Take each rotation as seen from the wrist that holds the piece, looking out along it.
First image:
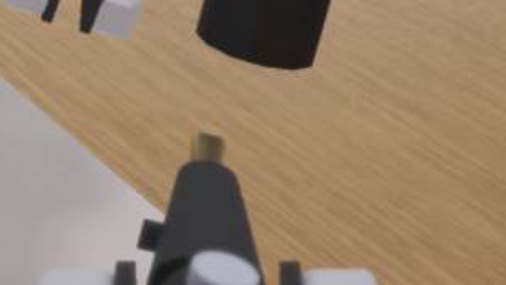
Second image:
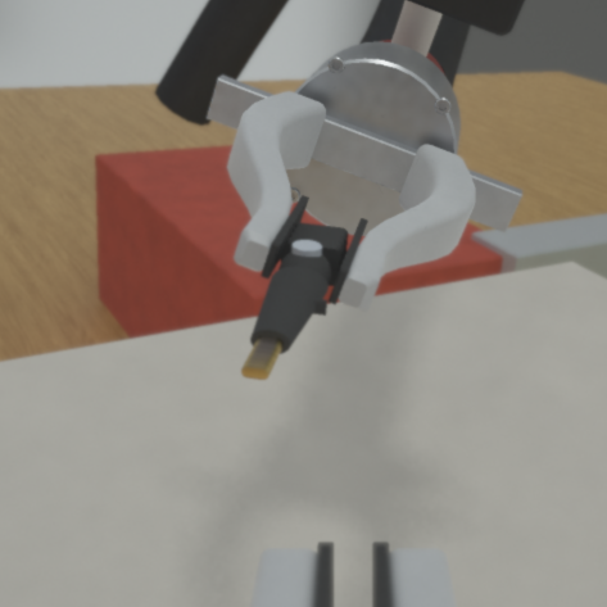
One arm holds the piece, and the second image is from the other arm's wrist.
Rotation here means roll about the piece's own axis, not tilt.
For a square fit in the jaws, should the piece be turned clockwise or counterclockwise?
counterclockwise
